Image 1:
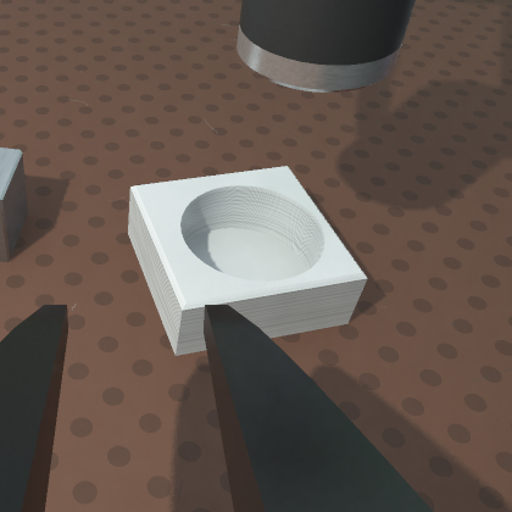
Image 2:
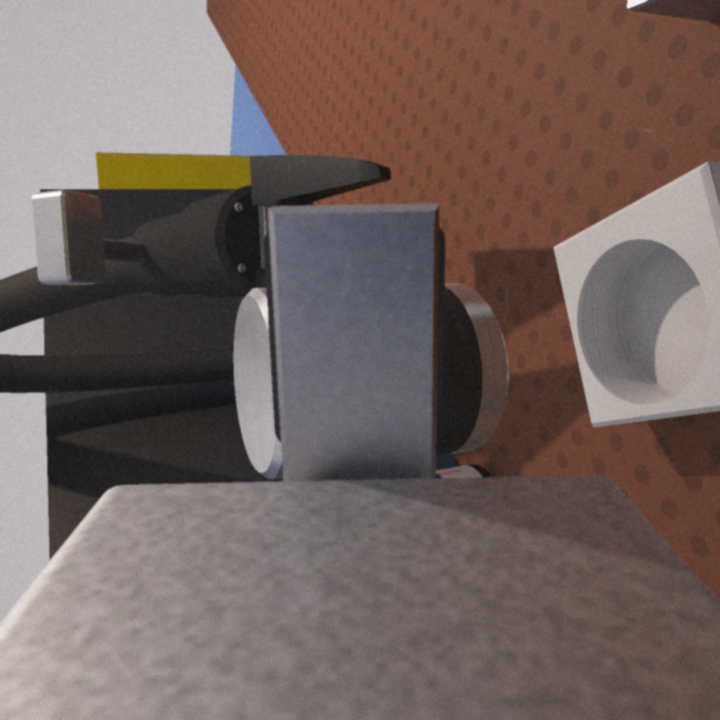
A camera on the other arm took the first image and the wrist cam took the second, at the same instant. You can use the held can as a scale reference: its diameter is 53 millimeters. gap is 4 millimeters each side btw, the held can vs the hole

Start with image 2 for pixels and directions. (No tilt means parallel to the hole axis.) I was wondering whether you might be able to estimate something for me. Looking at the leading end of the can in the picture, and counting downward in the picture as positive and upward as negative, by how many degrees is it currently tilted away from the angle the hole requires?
+2°
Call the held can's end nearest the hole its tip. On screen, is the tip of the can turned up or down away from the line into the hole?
down
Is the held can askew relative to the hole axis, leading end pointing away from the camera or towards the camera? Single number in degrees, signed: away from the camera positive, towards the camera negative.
1
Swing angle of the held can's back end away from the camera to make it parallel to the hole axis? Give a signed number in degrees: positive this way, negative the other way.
1
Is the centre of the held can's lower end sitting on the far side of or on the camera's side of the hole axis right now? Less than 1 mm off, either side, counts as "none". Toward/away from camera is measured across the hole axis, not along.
camera's side
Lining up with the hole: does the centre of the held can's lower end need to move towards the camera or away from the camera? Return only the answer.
away
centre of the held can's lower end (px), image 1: [313, 56]
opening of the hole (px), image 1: [252, 229]
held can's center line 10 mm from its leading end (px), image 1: [319, 27]
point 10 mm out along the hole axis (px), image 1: [256, 211]
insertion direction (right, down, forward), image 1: [-0.04, 0.69, 0.73]
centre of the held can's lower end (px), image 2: [462, 366]
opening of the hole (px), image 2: [634, 323]
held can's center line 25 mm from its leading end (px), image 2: [391, 372]
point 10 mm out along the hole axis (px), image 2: [614, 325]
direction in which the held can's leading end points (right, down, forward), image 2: [0.92, -0.07, 0.39]
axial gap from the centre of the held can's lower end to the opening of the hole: 76.4 mm
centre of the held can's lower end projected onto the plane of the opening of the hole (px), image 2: [642, 344]
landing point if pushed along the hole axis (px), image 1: [269, 225]
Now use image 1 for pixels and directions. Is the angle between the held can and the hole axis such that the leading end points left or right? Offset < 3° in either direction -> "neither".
neither
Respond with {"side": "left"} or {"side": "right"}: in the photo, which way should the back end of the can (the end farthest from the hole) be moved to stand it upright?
{"side": "right"}
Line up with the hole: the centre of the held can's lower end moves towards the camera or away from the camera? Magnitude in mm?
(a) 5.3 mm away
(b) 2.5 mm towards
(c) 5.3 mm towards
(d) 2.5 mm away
c
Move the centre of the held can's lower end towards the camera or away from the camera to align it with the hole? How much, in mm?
5.3 mm towards
